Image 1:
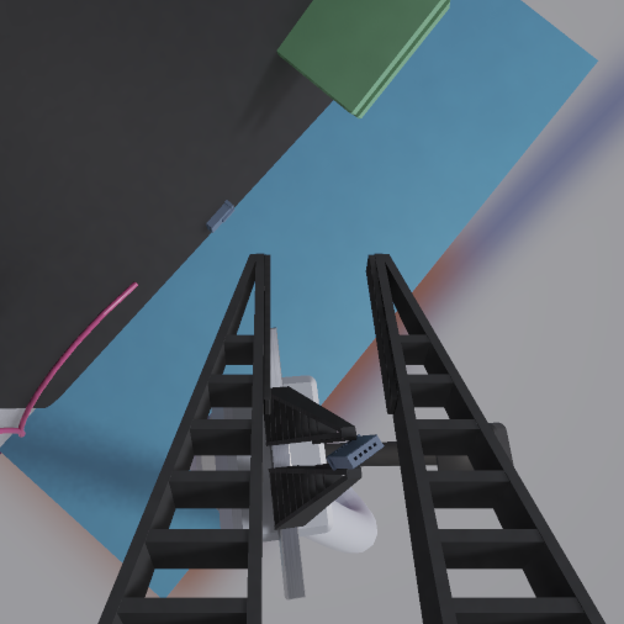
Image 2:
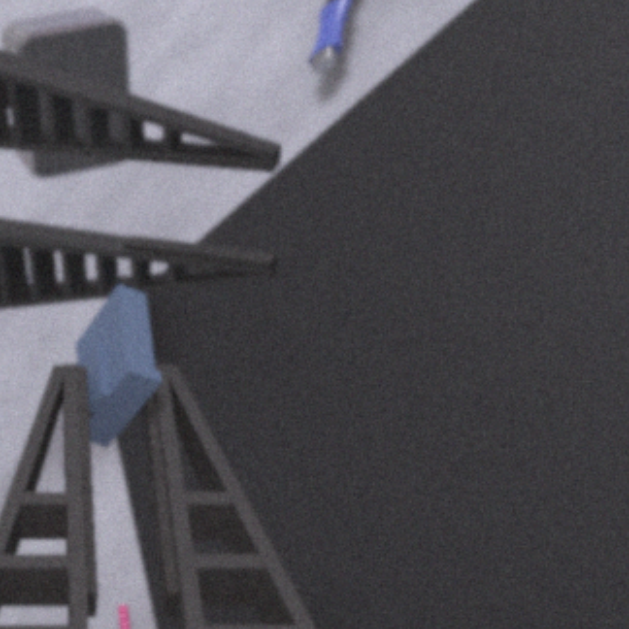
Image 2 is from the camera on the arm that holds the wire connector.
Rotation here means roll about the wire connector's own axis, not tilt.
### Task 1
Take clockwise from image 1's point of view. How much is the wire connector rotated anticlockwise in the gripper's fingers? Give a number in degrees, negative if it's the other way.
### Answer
+27
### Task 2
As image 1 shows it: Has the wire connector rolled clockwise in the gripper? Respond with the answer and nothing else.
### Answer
No
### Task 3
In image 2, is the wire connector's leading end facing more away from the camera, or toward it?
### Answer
Away
